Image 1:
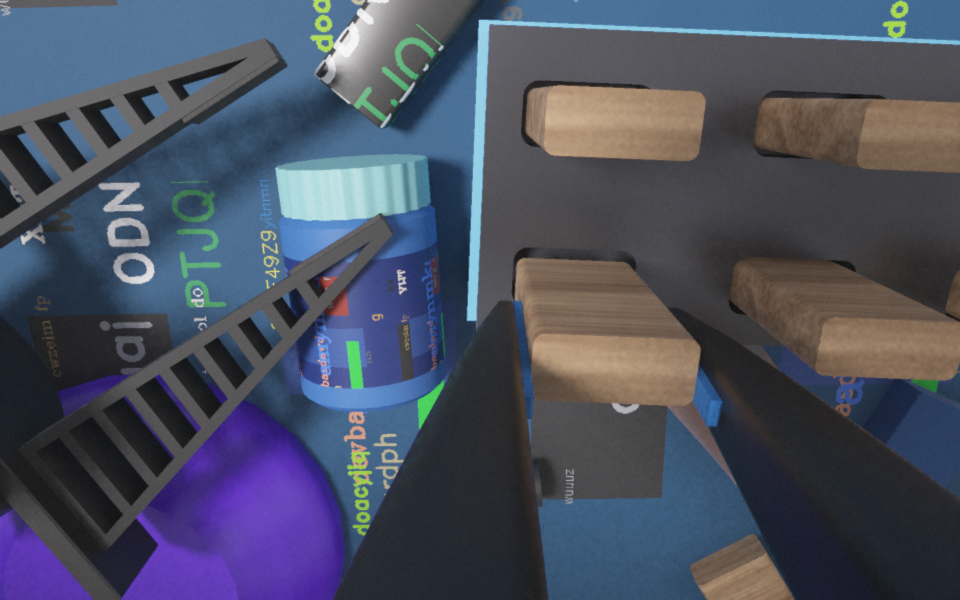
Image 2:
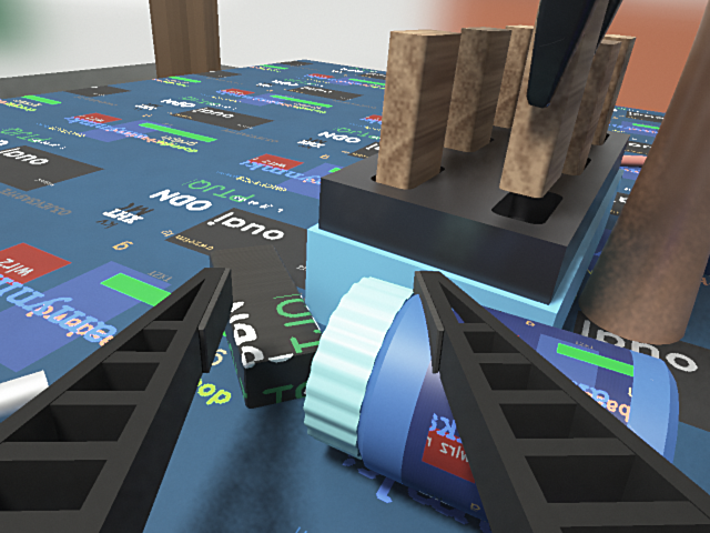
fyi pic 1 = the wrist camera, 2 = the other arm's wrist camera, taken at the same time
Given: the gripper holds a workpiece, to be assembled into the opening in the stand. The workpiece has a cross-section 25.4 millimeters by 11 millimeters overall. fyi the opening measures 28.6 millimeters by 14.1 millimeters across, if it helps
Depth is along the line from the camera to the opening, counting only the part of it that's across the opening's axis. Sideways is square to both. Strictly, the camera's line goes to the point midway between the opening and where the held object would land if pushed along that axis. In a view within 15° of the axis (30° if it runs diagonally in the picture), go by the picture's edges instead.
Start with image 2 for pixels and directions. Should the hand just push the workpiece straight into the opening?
Yes. It's lined up and straight, so guide it straight in.
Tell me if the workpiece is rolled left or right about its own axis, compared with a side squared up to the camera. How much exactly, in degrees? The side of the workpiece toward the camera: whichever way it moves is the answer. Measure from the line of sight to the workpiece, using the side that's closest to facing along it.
10 deg left
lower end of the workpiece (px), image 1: (572, 283)
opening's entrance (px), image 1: (573, 278)
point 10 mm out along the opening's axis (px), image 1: (579, 290)
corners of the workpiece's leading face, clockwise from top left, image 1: (517, 257), (631, 262), (626, 309), (514, 304)
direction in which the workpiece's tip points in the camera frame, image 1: [0.01, -0.28, 0.96]
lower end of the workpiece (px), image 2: (531, 181)
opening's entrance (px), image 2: (528, 203)
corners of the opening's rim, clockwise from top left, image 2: (487, 212), (517, 184), (565, 195), (542, 226)
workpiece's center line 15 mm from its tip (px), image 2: (545, 124)
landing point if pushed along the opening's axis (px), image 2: (525, 204)
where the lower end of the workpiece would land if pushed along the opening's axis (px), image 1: (568, 276)
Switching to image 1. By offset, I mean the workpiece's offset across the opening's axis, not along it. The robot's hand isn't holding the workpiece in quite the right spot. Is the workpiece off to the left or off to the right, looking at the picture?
It's off to the left.
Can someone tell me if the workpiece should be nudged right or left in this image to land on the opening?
It should be nudged right.
